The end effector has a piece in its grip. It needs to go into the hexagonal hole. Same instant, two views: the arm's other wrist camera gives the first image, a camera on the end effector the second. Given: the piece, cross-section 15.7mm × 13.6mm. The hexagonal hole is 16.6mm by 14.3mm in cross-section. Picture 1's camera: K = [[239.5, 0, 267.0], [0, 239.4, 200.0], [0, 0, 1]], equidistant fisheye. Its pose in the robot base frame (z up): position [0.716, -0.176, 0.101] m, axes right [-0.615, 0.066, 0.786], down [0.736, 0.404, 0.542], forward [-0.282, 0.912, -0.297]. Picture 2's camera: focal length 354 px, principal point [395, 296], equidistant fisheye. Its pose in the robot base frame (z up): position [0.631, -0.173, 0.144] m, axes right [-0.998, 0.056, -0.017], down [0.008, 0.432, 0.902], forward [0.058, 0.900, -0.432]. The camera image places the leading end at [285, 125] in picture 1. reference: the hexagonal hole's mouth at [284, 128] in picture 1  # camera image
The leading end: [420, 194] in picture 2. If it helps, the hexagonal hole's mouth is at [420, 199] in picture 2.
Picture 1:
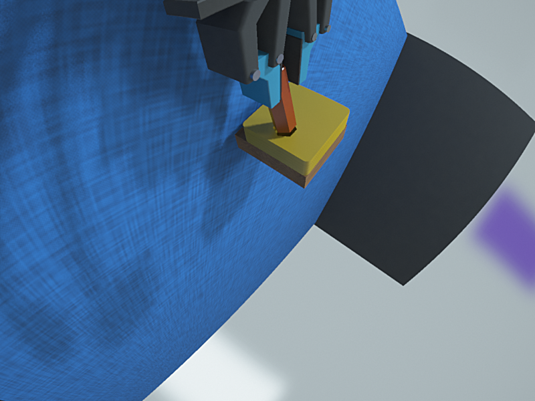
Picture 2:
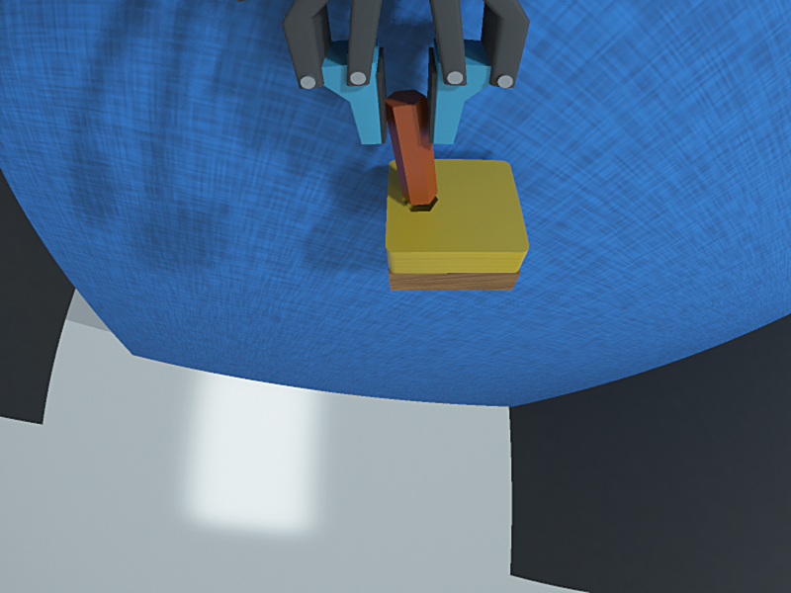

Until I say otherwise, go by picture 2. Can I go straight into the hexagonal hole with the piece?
Not yet. Tilt the piece's tail end 6.3° right and 5.8° closer to the camera, pivoting on its leading end. Then slide it straight in.
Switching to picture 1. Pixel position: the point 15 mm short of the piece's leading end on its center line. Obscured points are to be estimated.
[281, 109]
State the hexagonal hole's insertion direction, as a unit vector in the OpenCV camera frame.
[0.07, 0.40, 0.91]
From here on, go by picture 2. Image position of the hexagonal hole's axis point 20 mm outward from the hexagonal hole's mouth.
[420, 167]
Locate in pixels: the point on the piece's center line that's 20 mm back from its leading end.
[414, 158]
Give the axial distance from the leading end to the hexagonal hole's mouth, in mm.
3
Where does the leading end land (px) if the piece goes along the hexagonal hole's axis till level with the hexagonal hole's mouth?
[420, 199]
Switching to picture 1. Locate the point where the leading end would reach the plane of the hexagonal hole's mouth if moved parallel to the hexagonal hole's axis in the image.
[285, 128]
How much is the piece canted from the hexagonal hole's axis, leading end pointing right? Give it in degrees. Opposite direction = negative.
8.4
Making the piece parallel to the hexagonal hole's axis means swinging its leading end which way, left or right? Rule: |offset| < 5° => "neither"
left
